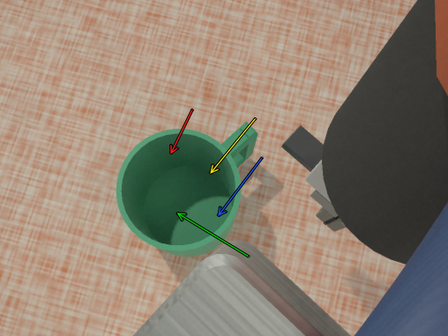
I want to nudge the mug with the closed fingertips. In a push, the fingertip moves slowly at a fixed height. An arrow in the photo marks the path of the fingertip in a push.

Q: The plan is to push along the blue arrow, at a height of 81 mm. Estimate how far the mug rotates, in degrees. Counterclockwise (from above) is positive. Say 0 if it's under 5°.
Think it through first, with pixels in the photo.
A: The push goes from (261, 158) to (218, 215).
In the photo, it goes mostly down.
The center of mass is at (190, 196). Projected to the push's height, it's at (186, 183).
The push's line passes right of the center of mass.
Pushing down, right of the center of mass, turns it clockwise.
Answer: -32
